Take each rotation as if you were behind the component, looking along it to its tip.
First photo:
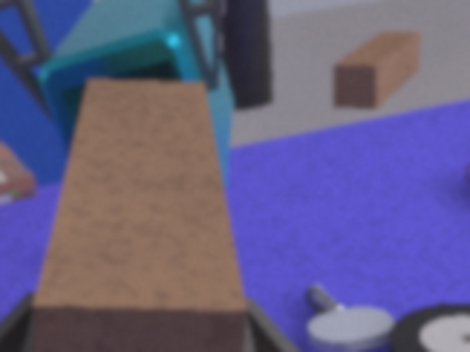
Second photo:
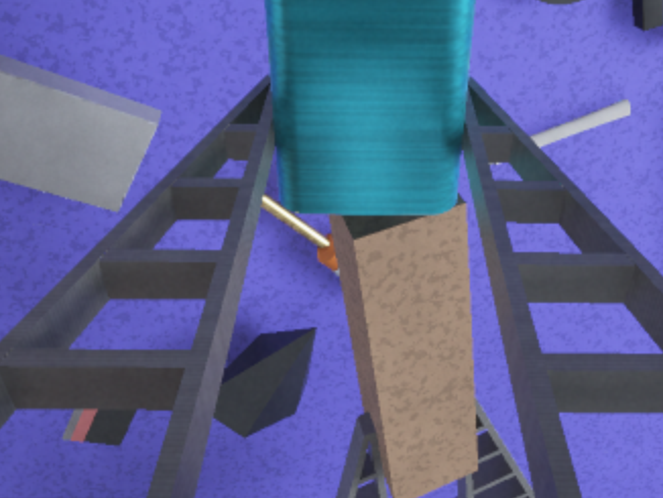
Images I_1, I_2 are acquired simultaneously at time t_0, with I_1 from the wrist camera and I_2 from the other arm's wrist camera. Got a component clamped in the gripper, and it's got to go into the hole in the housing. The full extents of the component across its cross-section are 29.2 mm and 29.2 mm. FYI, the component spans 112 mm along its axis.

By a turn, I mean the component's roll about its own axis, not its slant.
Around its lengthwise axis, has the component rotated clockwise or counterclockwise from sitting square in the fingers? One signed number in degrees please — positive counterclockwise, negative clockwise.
0
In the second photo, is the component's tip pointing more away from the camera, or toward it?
Toward
